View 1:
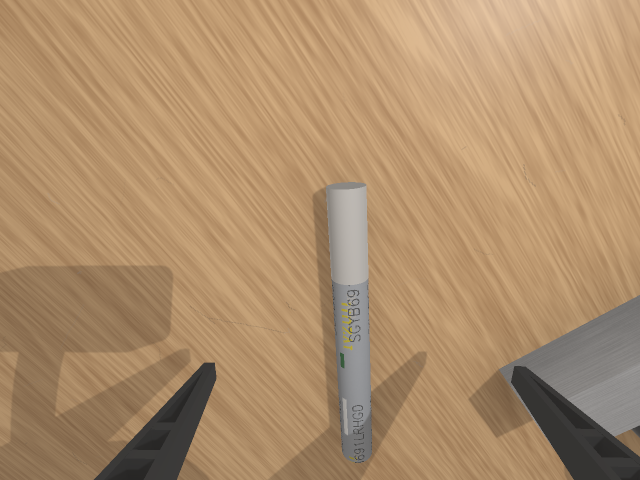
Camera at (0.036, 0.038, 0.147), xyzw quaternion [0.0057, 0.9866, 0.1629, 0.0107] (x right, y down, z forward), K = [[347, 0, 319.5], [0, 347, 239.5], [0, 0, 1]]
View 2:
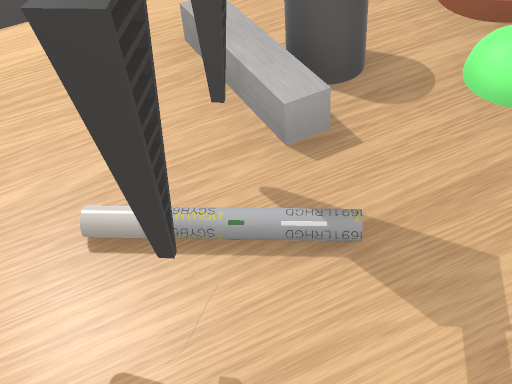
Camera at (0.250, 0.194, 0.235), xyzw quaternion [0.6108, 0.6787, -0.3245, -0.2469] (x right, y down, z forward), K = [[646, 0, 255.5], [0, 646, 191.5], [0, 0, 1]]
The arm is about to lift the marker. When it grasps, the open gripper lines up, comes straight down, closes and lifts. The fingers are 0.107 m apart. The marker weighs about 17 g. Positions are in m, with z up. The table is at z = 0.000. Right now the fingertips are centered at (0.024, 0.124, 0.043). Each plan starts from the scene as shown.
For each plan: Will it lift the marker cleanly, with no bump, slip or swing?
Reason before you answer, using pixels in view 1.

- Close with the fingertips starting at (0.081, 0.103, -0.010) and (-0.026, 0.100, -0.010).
Open fingertips: (237, 263) and (457, 255)
Their height above the table: -0.010 m
Way in: a finger hits the table at (471, 255).
Answer: No.

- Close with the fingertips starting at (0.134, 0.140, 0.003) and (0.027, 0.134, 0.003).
Open fingertips: (129, 344) and (347, 332)
Their height above the table: 0.003 m
Way in: a finger hits the marker at (353, 341).
Answer: No.

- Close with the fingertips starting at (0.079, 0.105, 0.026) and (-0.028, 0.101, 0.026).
Open fingertips: (219, 302) and (496, 293)
Their height above the table: 0.026 m
Way in: clear.
Between the pads: nothing. They close 0.010 m short of it.
Answer: No.
